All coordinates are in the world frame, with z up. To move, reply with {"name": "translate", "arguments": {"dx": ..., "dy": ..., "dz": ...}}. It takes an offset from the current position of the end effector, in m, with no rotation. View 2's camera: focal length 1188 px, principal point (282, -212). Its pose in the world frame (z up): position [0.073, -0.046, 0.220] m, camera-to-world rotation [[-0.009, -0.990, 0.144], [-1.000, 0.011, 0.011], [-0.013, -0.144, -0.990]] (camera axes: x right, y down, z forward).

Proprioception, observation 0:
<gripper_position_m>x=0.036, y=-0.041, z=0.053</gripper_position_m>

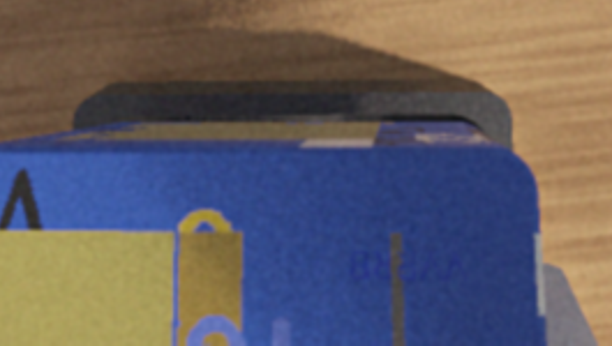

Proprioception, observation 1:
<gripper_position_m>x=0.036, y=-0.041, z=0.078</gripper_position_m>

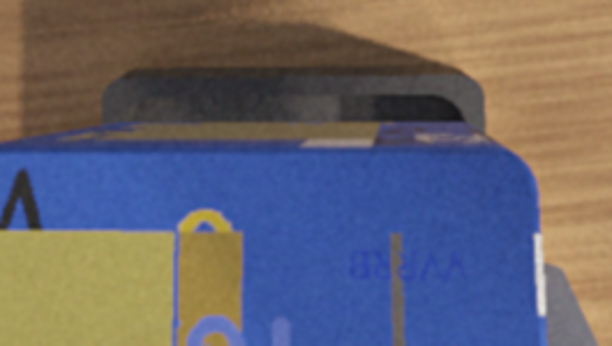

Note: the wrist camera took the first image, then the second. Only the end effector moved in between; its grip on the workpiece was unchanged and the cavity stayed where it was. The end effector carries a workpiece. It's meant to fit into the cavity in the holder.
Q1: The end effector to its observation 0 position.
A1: {"name": "translate", "arguments": {"dx": 0.000, "dy": 0.000, "dz": -0.025}}
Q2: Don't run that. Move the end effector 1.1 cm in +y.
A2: {"name": "translate", "arguments": {"dx": 0.000, "dy": 0.011, "dz": 0.000}}
